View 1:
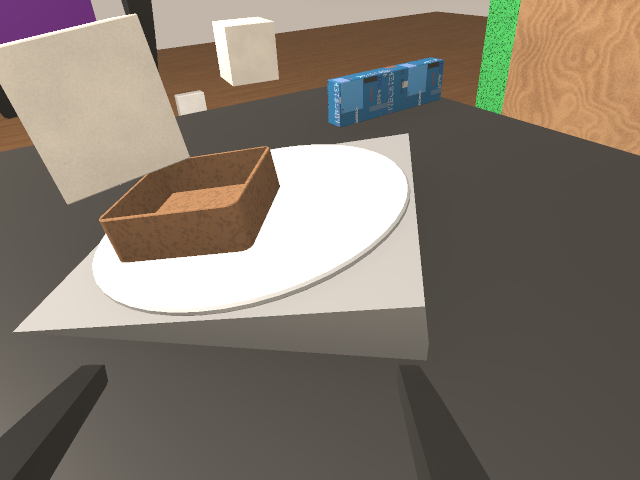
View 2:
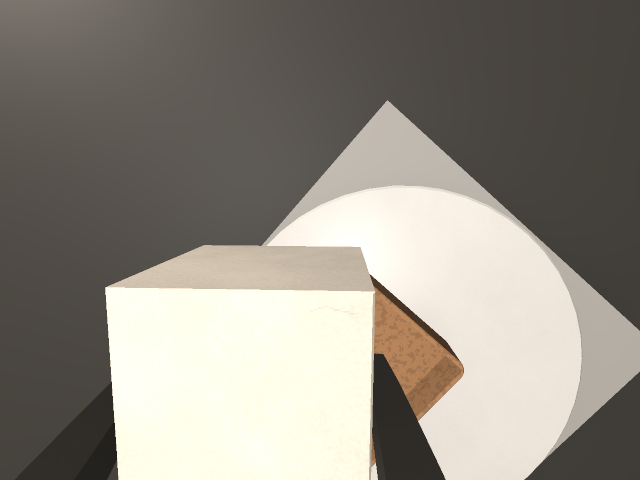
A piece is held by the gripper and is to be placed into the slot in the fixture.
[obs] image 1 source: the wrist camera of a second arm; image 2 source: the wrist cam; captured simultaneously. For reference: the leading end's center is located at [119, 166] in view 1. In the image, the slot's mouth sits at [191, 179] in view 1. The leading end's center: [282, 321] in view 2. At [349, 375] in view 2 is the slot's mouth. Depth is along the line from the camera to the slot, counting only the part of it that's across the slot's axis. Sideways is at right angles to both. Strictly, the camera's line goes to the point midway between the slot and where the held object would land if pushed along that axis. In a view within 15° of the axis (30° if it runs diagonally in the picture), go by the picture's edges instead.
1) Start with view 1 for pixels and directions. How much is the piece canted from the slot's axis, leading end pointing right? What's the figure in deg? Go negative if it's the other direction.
0
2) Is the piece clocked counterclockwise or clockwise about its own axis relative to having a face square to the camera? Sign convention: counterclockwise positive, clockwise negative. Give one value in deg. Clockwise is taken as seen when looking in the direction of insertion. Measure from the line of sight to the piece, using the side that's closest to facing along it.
+5
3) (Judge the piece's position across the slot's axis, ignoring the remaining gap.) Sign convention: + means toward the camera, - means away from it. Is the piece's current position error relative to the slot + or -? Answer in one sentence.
The error is -.
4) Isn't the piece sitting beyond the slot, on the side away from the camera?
Yes
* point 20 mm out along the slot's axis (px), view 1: [175, 138]
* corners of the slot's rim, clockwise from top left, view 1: [100, 219], [160, 162], [267, 146], [232, 203]
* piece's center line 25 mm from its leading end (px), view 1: [95, 114]
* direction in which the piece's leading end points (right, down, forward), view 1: [0.20, 0.83, 0.51]
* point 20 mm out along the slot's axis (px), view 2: [351, 403]
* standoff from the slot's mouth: 10.3 mm
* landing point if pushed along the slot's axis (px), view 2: [286, 312]
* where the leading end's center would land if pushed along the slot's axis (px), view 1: [128, 186]
